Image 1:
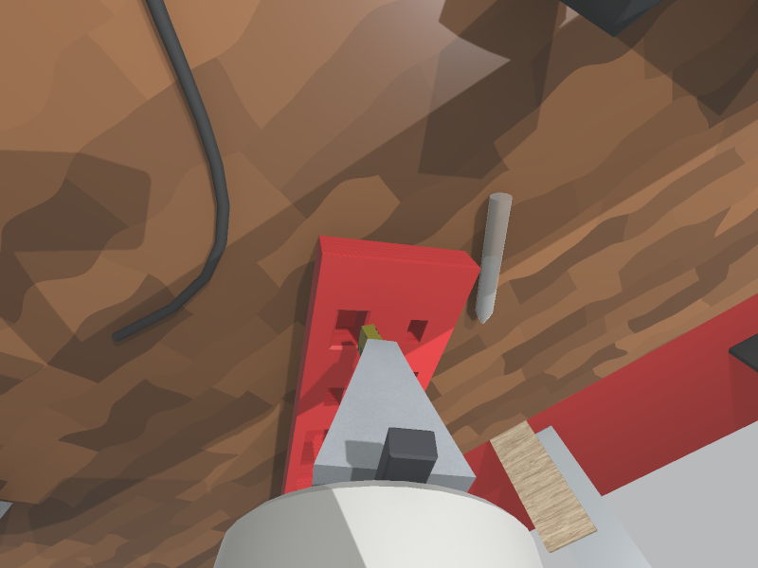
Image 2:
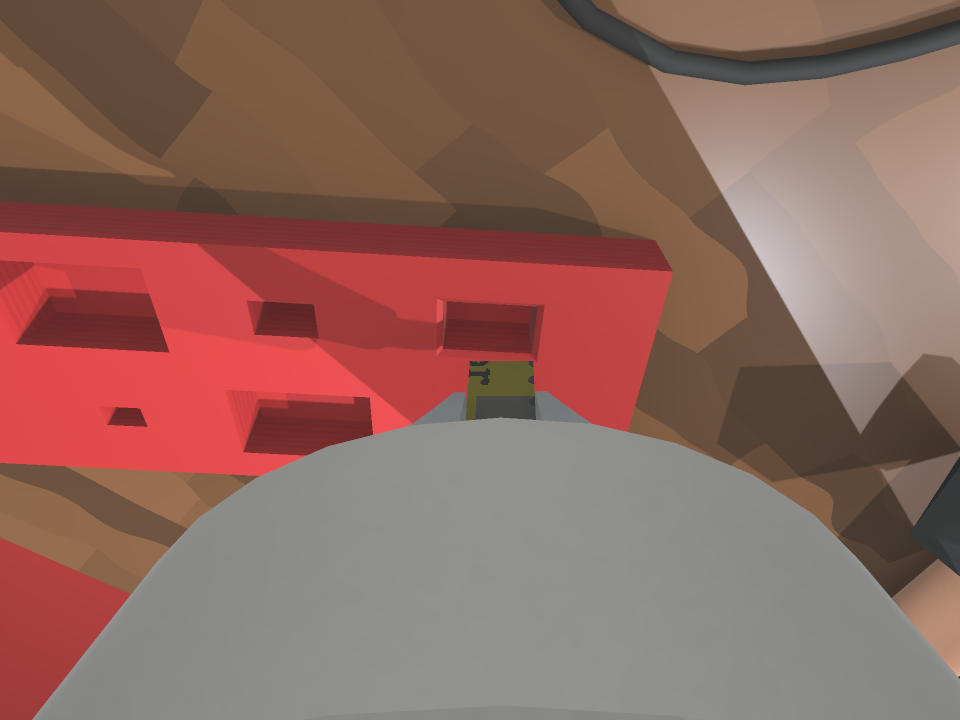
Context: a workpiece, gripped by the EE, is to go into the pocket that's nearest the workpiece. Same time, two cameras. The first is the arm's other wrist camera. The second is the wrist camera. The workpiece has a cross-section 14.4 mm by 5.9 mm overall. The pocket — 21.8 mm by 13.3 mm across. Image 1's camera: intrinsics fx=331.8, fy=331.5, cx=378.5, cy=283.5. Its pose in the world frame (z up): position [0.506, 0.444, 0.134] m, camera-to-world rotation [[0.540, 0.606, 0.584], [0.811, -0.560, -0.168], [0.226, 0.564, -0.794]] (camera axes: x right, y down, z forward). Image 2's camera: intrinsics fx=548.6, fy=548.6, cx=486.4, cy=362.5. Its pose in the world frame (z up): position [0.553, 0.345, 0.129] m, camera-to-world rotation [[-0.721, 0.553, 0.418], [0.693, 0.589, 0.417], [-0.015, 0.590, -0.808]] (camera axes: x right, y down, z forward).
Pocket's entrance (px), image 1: (349, 330)
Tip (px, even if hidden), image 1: (364, 335)
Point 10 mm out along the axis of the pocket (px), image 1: (353, 345)
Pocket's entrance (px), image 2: (488, 331)
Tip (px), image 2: (501, 366)
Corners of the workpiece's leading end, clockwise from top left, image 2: (474, 361), (528, 361), (528, 372), (475, 372)
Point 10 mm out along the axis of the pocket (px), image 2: (488, 355)
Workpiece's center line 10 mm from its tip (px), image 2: (501, 400)
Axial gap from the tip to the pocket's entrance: 7 mm
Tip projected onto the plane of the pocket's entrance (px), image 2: (501, 350)
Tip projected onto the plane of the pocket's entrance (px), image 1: (361, 325)
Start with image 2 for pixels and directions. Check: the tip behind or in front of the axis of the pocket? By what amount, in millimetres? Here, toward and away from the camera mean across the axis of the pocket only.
Behind, 5 mm
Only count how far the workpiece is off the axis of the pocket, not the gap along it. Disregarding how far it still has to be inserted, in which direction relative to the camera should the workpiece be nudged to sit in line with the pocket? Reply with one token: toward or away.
toward
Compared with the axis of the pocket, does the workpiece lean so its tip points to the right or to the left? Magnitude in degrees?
Right, 1°
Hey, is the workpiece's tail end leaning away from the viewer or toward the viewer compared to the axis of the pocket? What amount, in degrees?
Away, 10°
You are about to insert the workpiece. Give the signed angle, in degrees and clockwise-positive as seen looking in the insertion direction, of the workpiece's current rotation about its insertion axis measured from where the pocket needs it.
-5°
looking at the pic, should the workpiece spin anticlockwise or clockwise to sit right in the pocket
clockwise
